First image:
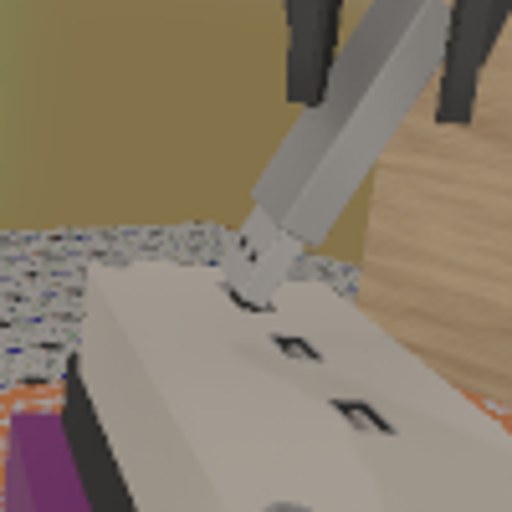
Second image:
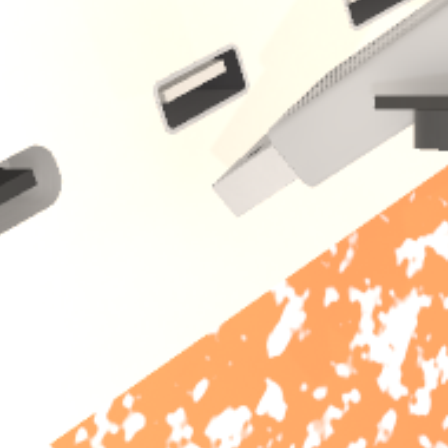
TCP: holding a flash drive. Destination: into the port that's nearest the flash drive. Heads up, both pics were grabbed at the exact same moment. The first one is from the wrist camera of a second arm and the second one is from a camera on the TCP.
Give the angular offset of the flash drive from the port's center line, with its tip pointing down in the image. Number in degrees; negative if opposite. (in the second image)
25

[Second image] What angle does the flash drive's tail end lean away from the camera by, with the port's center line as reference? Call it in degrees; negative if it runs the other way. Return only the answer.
-2

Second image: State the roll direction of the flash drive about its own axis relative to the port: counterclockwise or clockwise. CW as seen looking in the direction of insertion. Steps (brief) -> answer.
Across its tip, its midline runs from [237, 160] to [263, 191]
Matched to the port, that would run from [239, 158] to [262, 192]
So it's rolled about 8° counterclockwise
Answer: counterclockwise

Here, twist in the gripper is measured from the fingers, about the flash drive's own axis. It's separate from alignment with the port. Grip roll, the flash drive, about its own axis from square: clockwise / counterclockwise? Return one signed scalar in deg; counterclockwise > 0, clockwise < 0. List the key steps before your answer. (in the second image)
Across its tip, its midline runs from [237, 160] to [263, 191]
Square in the fingers, that would run from [244, 157] to [256, 194]
So it's rolled about 30° counterclockwise
Answer: 30
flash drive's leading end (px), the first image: [239, 286]
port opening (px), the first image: [296, 347]
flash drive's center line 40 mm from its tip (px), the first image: [387, 59]
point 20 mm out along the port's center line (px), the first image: [314, 218]
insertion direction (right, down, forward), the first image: [-0.13, 0.96, 0.26]
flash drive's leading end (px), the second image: [250, 175]
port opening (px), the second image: [202, 88]
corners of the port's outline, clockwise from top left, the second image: [155, 88], [233, 47], [246, 87], [169, 130]
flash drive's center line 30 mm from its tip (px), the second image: [431, 53]
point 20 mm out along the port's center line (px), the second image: [329, 85]
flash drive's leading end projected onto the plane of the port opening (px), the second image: [202, 174]
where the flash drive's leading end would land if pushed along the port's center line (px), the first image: [233, 337]
